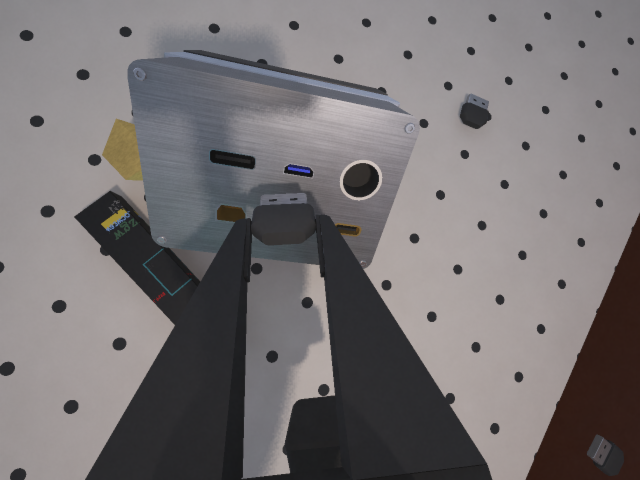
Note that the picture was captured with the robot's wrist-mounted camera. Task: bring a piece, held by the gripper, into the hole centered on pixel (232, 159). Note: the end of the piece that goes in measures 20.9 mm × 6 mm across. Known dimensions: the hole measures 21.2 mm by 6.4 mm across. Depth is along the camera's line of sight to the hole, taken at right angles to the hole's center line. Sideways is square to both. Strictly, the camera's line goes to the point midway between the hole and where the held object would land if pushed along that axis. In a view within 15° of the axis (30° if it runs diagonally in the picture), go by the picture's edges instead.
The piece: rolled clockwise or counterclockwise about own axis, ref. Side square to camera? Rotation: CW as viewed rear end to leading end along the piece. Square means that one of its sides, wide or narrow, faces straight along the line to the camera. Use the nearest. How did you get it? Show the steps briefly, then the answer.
Across its leading end, its midline runs from (261, 200) to (306, 198)
Square to the camera, that would run from (260, 198) to (306, 199)
So it's rolled about 4° counterclockwise
Final answer: Counterclockwise
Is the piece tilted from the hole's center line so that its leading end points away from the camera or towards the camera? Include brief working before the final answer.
Leading end at (283, 199)
20 mm back along its center line: (283, 225)
If it were straight, that would be at (281, 220)
The difference has a component of 4.0 px away from the camera
At about 2.14 px/mm, that's 4.0 / 2.14 = 1.9 mm
Its rear end leans asin(1.9 / 20) = 5° that way, so its leading end points towards the camera
Final answer: Towards
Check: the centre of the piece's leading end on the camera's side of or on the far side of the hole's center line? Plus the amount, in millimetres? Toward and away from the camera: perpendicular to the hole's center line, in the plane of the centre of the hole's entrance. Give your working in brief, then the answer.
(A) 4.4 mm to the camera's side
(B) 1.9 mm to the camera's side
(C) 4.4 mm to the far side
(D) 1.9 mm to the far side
Leading end at (283, 199), hole at (232, 159)
Gap along the axis ≈ 18.9 mm
Pushed straight in, it lands at (285, 183)
Its miss has a component of 3.6 px away from the camera
Scale that way ≈ 1.87 px/mm
Offset = 3.6 / 1.87 = 1.9 mm
Final answer: D
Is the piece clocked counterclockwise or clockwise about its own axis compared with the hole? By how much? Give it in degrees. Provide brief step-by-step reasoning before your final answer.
Across its leading end, its midline runs from (261, 200) to (306, 198)
Matched to the hole, that would run from (260, 196) to (306, 201)
So it's rolled about 11° counterclockwise
Final answer: Counterclockwise, 11 degrees
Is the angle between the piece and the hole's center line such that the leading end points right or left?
Left
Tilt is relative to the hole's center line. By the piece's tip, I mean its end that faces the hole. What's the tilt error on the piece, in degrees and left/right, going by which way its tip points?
5° left
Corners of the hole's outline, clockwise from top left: (209, 149), (255, 156), (254, 169), (210, 162)
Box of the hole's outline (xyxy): [209, 149, 255, 169]
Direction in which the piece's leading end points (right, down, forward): [-0.09, -0.65, 0.76]
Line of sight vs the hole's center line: 22 degrees
